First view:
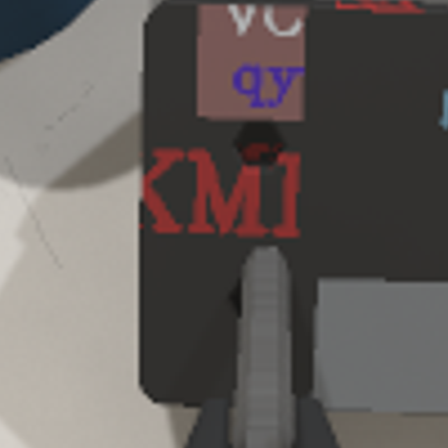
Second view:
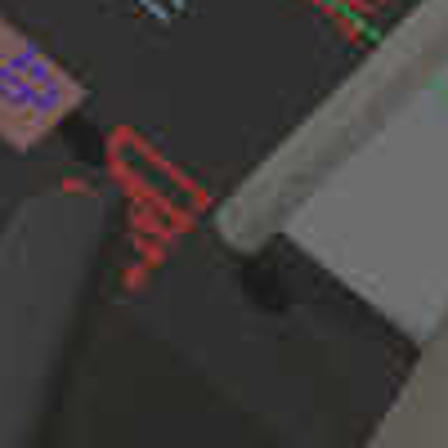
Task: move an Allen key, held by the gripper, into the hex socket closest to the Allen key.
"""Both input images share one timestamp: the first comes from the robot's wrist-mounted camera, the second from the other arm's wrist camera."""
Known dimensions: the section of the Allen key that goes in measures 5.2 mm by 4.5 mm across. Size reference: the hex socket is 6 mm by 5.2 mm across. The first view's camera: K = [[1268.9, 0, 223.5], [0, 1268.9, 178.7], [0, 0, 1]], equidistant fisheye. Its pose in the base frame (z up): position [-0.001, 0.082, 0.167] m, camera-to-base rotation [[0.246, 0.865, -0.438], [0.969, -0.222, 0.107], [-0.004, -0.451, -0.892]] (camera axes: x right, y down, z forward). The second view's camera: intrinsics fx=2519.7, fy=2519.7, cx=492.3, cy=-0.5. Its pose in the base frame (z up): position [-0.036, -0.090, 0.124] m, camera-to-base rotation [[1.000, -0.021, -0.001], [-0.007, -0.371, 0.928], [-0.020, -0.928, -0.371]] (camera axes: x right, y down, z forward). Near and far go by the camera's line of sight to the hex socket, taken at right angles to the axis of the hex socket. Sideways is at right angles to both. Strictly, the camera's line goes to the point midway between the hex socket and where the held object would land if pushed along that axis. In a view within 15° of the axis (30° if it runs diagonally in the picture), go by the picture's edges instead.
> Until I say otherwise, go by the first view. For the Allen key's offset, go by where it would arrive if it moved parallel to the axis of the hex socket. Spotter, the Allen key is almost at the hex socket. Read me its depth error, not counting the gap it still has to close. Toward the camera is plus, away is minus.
+5.1 mm

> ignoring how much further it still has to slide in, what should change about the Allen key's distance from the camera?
make it farther

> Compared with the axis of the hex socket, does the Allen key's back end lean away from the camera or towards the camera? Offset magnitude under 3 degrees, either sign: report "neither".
Away

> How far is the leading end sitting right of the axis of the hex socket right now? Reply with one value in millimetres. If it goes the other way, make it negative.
1.4
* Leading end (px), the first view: (265,264)
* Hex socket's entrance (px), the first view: (254,302)
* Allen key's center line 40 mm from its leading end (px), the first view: (263,409)
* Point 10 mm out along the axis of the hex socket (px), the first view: (253,327)
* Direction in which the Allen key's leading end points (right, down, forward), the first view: [0.04, -0.27, 0.96]
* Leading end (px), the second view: (235,232)
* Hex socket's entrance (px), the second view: (269,287)
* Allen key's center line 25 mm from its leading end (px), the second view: (417,49)
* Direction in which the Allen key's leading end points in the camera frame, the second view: [-0.63, 0.63, 0.46]
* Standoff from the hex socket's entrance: 1.2 mm
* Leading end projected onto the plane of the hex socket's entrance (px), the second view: (227,241)
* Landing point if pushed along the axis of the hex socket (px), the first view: (265,261)
